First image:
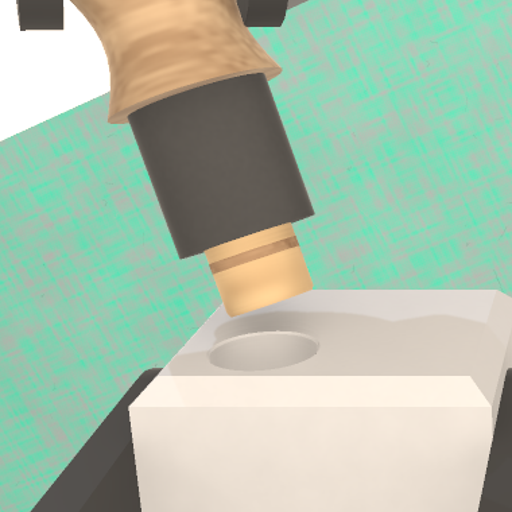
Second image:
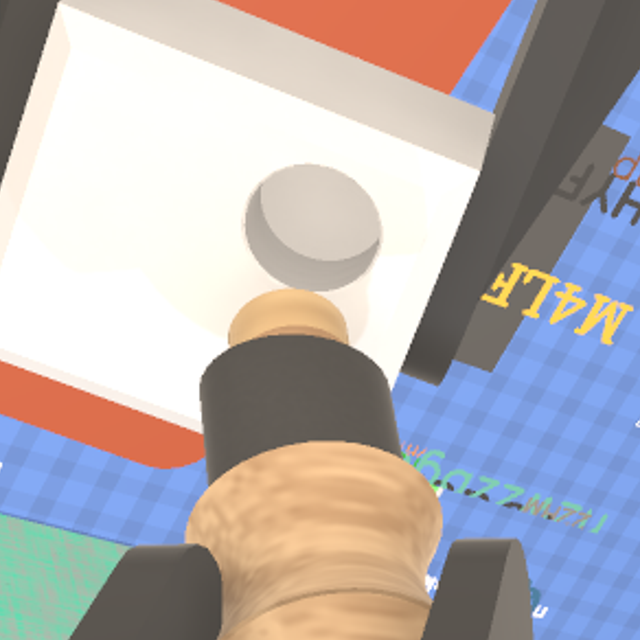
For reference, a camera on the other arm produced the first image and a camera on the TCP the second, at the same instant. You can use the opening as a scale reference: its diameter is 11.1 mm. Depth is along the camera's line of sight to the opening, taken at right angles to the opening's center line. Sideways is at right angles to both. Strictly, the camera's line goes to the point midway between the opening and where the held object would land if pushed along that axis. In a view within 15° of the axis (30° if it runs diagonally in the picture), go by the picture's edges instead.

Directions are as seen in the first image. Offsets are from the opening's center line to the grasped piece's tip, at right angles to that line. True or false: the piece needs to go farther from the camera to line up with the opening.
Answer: False

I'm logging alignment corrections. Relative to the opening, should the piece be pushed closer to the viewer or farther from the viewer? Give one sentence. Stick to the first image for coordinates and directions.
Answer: It should be pushed closer to the viewer.

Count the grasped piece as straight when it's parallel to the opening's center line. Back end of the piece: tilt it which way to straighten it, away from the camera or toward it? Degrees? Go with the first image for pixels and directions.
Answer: Toward the camera, 17°

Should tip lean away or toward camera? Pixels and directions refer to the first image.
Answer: away

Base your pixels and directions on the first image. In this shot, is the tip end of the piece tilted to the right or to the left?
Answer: It's tilted to the right.

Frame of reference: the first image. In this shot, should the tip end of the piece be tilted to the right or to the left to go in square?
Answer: It should be tilted to the left.

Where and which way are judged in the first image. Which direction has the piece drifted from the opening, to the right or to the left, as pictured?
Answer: It has drifted to the right.

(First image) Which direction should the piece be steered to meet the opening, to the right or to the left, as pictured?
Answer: It should be steered to the left.

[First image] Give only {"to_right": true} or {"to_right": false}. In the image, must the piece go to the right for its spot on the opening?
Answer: {"to_right": false}
